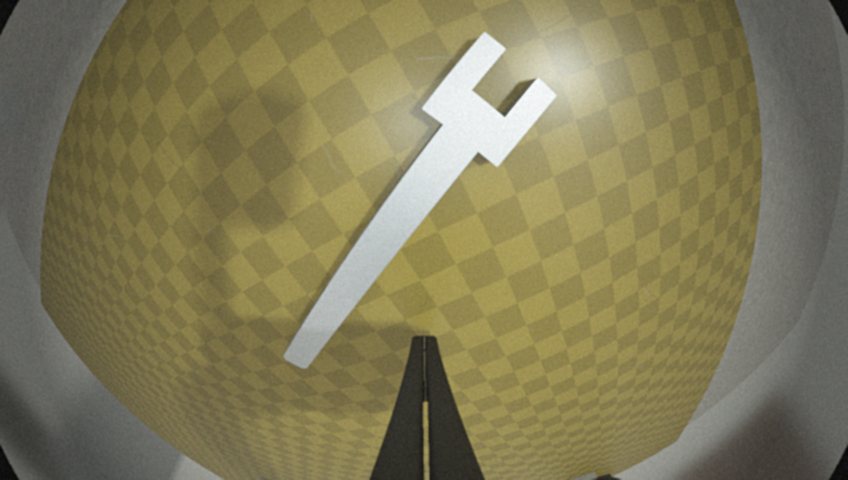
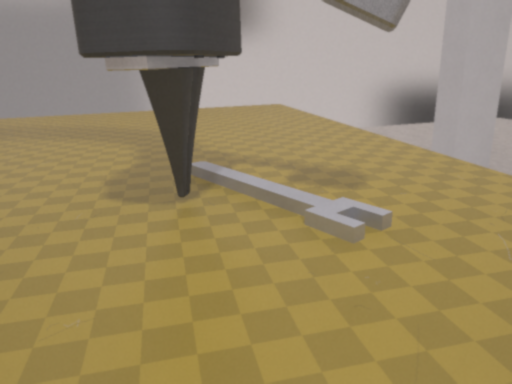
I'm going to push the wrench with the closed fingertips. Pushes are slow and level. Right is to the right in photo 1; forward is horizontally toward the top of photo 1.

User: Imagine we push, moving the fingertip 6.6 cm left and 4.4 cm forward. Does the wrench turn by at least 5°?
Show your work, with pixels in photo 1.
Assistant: The push goes from (424, 338) to (259, 250).
In photo 1, it goes mostly left.
The center of mass is at (384, 233).
The push's line passes below the center of mass.
Pushing left, below the center of mass, turns it clockwise.
Answer: Yes.

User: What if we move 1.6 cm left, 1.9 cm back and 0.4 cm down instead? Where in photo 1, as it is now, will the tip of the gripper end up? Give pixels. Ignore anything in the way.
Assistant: (392, 358)

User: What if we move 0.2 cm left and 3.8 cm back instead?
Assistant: (420, 386)
